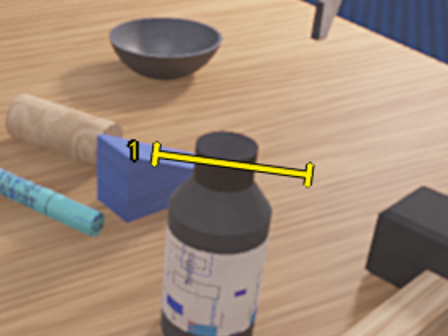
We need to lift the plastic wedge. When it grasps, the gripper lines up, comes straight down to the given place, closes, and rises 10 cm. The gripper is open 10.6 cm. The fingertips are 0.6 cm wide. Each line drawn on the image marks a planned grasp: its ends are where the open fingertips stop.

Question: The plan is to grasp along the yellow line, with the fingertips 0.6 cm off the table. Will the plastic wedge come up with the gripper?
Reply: No
